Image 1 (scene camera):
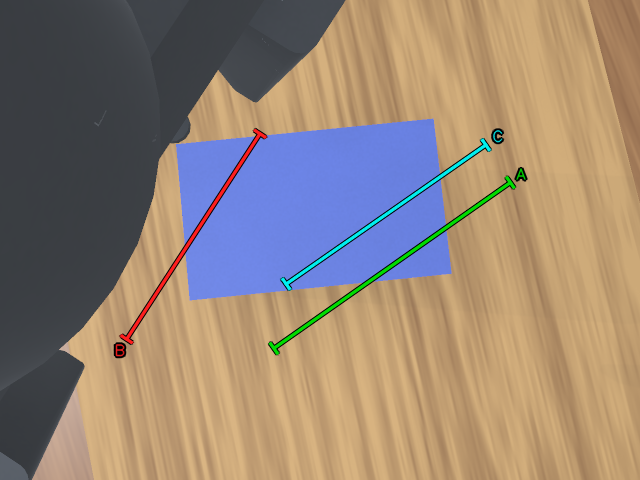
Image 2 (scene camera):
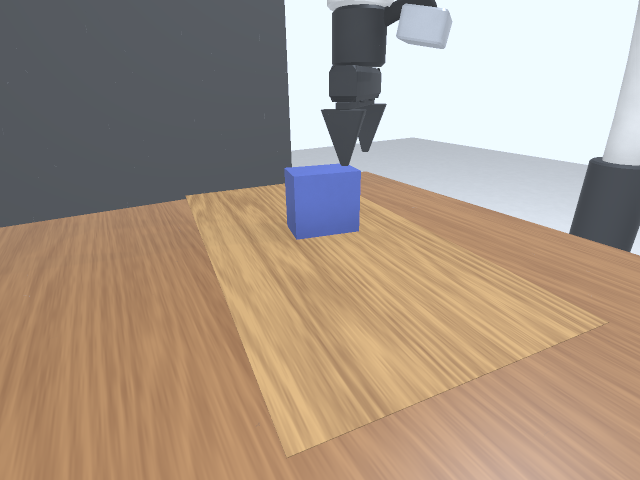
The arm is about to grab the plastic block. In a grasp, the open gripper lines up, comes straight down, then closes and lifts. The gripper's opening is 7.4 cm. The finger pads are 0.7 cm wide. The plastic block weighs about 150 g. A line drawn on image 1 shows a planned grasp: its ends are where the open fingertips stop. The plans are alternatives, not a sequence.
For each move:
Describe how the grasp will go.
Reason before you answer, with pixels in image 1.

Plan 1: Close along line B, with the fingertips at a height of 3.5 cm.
Open fingertips: (126, 339) and (260, 133)
Way in: clear.
The fingers overlap it by 2.8 cm from their tips.
They meet a corner or a slope.
That's too steep for friction to hold.
Answer: It slips out as the fingers close.

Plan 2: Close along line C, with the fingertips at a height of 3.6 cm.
Open fingertips: (286, 284) and (485, 144)
Way in: a finger hits the plastic block at (266, 281).
Answer: A finger hits the plastic block on the way in.
